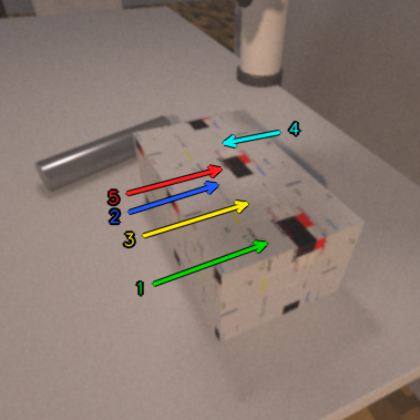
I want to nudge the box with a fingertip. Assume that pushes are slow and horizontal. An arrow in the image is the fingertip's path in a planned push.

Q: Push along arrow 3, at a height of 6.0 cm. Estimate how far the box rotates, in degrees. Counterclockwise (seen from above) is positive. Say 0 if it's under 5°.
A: 25
